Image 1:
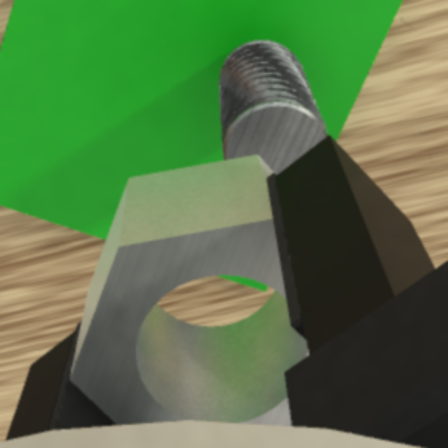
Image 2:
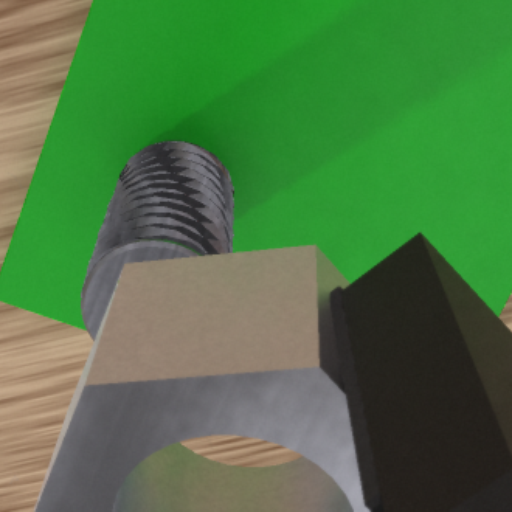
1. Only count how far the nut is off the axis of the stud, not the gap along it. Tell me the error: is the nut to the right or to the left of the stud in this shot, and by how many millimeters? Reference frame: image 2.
To the right, 11.1 millimeters

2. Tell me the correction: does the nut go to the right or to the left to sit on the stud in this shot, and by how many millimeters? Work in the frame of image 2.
To the left, 11.1 millimeters

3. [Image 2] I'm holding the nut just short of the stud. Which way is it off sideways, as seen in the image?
Right.

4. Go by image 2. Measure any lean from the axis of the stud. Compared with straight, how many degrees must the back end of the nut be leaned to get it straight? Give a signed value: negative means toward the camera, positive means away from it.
-5°

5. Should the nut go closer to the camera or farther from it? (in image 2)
Farther

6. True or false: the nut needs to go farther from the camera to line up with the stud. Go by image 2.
True

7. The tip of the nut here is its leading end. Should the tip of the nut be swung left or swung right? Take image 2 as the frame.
It should be swung left.

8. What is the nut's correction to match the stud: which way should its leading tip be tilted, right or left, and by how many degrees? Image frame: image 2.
Left, 3 degrees

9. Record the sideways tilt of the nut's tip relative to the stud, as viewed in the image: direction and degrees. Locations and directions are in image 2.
Right, 3°
